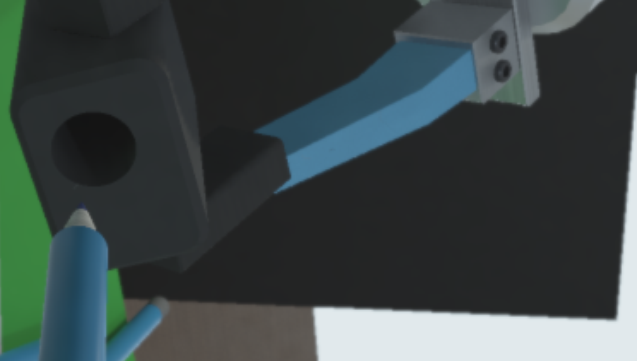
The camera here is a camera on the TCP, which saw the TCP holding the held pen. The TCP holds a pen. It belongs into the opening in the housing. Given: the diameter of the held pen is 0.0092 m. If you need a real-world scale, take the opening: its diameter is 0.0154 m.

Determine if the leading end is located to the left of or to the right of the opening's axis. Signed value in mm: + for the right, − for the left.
-1.7
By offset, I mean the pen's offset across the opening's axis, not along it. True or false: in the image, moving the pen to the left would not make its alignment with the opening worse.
False
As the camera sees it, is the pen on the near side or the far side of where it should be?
the far side
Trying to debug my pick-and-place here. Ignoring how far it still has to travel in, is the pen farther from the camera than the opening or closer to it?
Farther
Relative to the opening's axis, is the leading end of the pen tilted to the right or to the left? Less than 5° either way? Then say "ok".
ok
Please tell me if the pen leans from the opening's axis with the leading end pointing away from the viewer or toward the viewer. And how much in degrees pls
Away, 3°
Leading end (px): (81, 205)
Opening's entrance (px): (93, 149)
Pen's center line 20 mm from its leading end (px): (77, 266)
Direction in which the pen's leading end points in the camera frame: [0.07, -0.48, 0.87]
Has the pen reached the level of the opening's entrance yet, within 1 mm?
No
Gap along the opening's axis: 18.1 mm
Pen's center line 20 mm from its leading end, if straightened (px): (78, 272)
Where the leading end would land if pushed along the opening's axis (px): (83, 152)
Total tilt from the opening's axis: 3°
